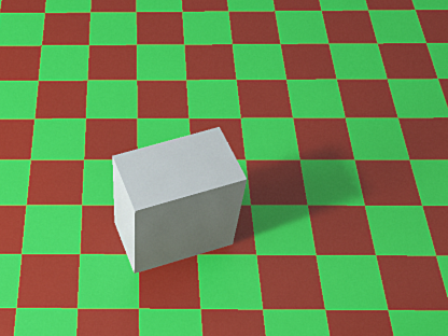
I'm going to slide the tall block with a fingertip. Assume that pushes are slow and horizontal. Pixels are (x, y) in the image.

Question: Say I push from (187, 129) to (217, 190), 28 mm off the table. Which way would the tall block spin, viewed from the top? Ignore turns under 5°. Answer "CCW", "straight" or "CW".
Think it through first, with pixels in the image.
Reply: In the image, it goes mostly down.
The center of mass is at (175, 202).
The push's line passes right of the center of mass.
Pushing down, right of the center of mass, turns it clockwise.
Answer: CW
